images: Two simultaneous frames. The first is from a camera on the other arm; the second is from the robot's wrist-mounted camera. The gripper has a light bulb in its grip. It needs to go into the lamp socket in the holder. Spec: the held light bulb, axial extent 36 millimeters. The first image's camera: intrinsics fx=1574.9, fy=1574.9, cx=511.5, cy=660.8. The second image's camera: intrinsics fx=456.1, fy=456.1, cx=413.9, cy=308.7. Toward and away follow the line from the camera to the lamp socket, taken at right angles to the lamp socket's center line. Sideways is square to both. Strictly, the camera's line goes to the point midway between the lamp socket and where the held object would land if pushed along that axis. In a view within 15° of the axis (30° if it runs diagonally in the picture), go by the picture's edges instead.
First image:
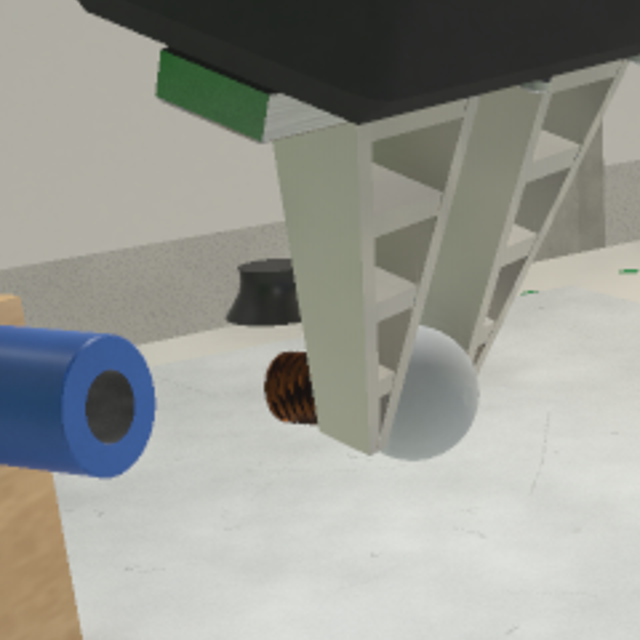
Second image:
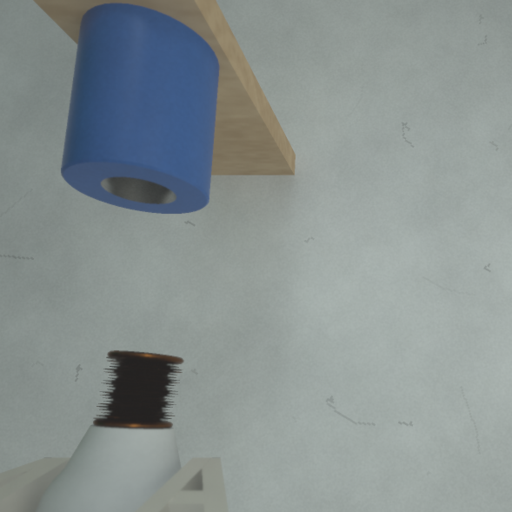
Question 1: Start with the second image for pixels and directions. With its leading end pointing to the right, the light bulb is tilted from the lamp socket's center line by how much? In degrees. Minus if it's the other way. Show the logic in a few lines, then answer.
Leading end at (147, 355)
20 mm back along its center line: (124, 477)
If it were straight, that would be at (135, 476)
The difference has a component of 12.0 px to the left
At about 7.17 px/mm, that's 12.0 / 7.17 = 1.7 mm
Its tail end leans asin(1.7 / 20) = 5° that way, so its leading end points to the right
Answer: 5
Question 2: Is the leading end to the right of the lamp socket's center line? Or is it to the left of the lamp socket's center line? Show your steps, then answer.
Leading end at (147, 355), lamp socket at (140, 191)
Gap along the axis ≈ 31.8 mm
Pushed straight in, it lands at (163, 181)
Its miss has a component of 22.9 px to the right
Scale that way ≈ 6.21 px/mm
Offset = 22.9 / 6.21 = 3.7 mm
Answer: Right
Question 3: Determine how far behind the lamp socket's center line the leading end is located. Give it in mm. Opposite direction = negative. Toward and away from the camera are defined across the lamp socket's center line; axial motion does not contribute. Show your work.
The second image: leading end at (147, 355), lamp socket at (140, 191)
The first image: leading end at (285, 387), lamp socket at (110, 407)
Let g be the gap along the axis, d the offset away from the second image's camera, and s the offset to the right in the second image
s ≈ 3.7 mm
In the second image it looks 27.2 mm out along the axis: 0.94 g + 0.35 d - 0.01 s = 27.2
In the first image it looks -6.3 mm across the axis (down is positive): 0.98 d + 0.2 s = -6.3
Solving: g = 31.7 mm, d = -7.2 mm
Answer: -7.2
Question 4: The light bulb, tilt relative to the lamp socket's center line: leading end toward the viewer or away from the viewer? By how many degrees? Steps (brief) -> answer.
Leading end at (147, 355)
20 mm back along its center line: (124, 477)
If it were straight, that would be at (135, 476)
The difference has a component of 0.3 px toward the viewer
At about 1.04 px/mm, that's 0.3 / 1.04 = 0.3 mm
Its tail end leans asin(0.3 / 20) = 1° that way, so its leading end points away from the viewer
Answer: 1 degree away
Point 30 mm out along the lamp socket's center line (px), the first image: (255, 422)
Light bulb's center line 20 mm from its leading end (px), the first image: (385, 392)
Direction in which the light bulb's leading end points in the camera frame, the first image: [-0.86, -0.13, 0.50]
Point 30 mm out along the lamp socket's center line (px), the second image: (123, 346)
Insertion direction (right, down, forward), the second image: [0.00, -0.99, 0.16]
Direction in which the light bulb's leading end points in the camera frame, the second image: [0.06, -0.97, 0.22]
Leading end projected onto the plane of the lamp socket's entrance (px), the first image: (132, 372)
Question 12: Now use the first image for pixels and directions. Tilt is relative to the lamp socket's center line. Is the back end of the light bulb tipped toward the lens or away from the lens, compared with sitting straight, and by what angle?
Toward the lens, 4°
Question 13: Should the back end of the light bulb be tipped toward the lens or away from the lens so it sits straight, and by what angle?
Away from the lens, 4°
